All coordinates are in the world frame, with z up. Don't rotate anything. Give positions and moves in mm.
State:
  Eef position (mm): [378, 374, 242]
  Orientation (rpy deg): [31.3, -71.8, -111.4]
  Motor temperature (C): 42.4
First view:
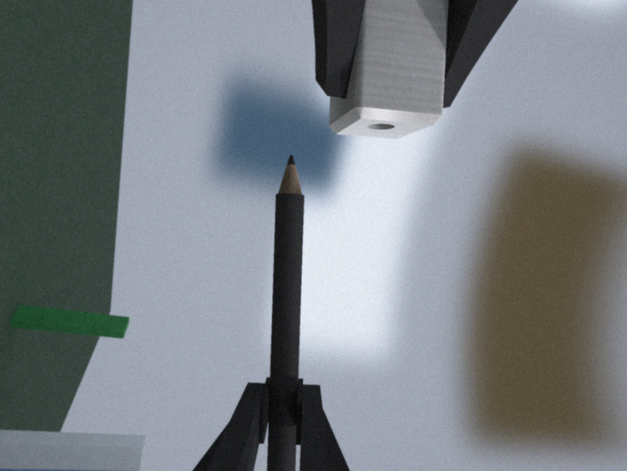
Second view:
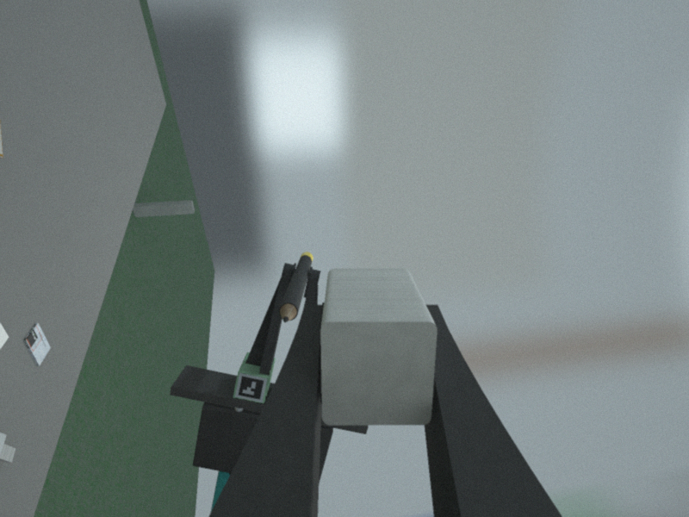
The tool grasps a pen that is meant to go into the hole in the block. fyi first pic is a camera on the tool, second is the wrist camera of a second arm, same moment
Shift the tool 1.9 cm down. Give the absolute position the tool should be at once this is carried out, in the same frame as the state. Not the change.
[378, 374, 223]
